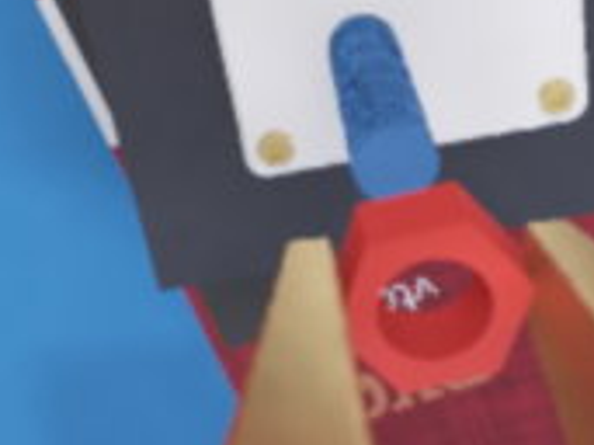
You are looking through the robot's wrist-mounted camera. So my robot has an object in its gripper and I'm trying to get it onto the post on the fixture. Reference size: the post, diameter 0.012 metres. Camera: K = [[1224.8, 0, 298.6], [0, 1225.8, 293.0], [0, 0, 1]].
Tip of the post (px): (396, 166)
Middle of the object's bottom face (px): (421, 265)
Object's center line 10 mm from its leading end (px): (434, 309)
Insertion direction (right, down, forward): [-0.05, -0.51, 0.86]
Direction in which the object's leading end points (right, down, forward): [-0.06, -0.50, 0.87]
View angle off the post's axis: 26.2°
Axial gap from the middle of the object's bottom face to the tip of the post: 25 mm
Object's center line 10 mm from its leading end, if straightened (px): (434, 311)
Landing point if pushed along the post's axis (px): (395, 171)

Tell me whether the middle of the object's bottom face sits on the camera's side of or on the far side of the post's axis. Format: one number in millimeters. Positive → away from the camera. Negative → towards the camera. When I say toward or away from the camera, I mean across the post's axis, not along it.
1

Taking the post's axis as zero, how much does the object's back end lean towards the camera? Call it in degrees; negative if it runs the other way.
1.1

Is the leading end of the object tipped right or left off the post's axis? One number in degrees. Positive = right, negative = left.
-0.5
